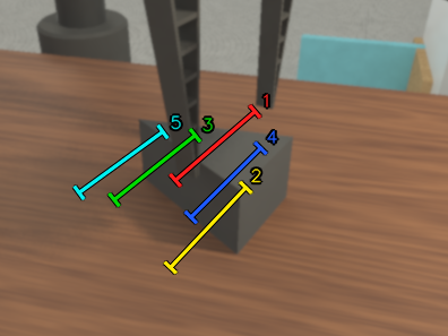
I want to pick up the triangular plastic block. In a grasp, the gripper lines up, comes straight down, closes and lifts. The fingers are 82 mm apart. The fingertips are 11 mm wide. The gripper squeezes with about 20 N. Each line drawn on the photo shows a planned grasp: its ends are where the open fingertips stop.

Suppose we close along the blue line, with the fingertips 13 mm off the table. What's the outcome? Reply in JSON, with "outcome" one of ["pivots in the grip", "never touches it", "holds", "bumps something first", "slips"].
{"outcome": "holds"}
